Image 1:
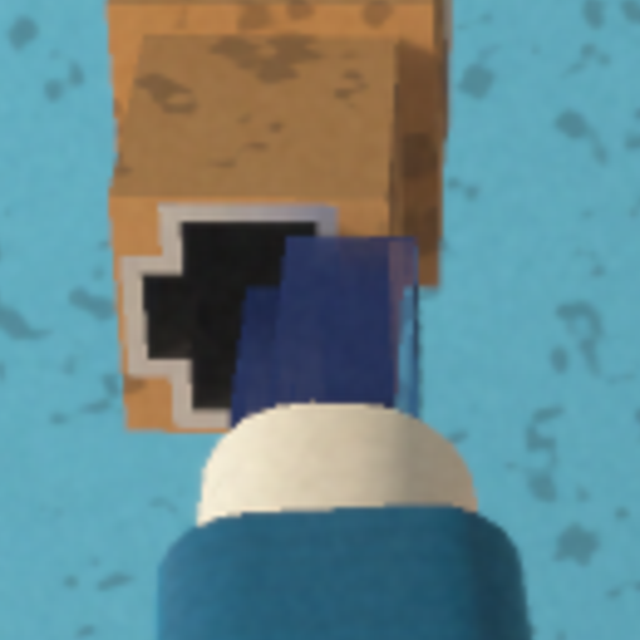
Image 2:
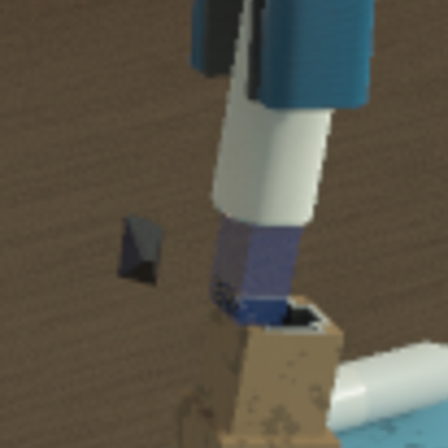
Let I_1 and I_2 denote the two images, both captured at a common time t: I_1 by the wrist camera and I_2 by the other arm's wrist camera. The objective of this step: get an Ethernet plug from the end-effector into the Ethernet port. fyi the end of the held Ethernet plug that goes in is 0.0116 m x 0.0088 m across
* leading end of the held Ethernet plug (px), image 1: [355, 327]
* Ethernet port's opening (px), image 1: [253, 318]
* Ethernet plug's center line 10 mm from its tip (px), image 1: [346, 451]
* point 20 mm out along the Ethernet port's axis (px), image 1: [219, 582]
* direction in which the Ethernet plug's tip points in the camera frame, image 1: [0.11, -0.41, 0.90]
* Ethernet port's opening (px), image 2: [277, 313]
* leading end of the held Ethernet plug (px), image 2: [242, 311]
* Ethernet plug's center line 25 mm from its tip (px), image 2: [272, 142]
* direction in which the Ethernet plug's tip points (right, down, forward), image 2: [-0.10, 0.92, 0.39]
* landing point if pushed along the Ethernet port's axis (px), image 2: [242, 312]
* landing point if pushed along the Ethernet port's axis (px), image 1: [355, 325]

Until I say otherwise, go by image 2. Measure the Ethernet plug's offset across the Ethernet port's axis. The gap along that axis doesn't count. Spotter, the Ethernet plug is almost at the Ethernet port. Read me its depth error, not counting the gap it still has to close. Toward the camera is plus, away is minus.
+2 mm

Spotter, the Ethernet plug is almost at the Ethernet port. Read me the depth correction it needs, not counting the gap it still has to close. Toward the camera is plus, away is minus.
-2 mm

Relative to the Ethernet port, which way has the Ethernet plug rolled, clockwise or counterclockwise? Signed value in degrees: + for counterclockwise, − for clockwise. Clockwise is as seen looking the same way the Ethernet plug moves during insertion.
0
